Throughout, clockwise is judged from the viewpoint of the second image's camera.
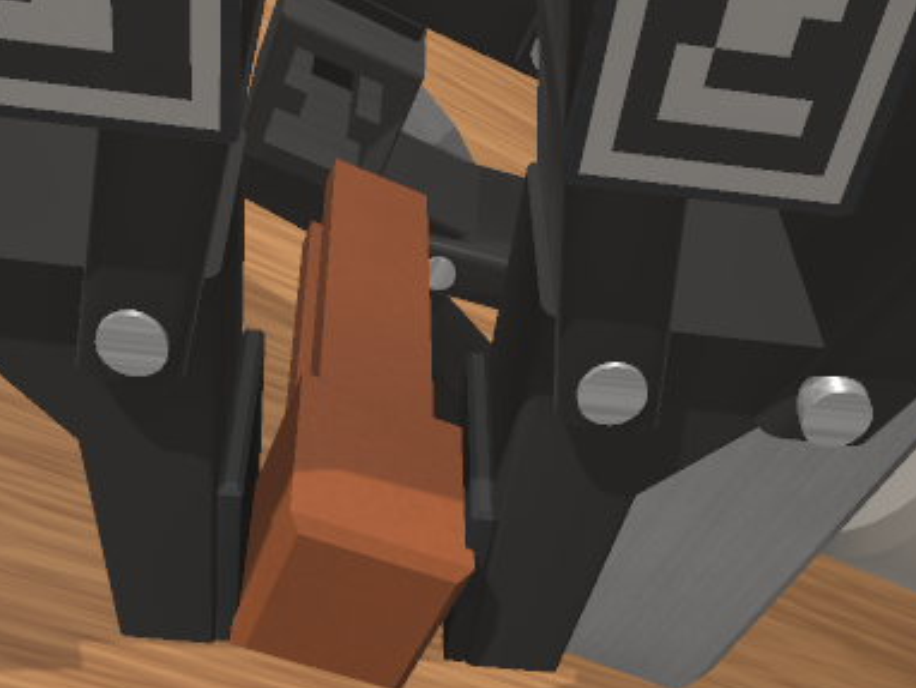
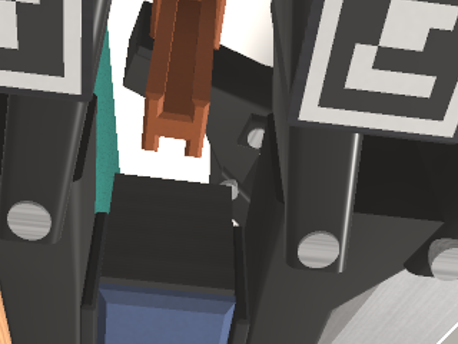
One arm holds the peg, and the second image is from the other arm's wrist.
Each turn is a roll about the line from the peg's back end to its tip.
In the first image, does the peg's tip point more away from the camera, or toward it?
away
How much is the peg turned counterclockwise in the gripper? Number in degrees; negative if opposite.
16
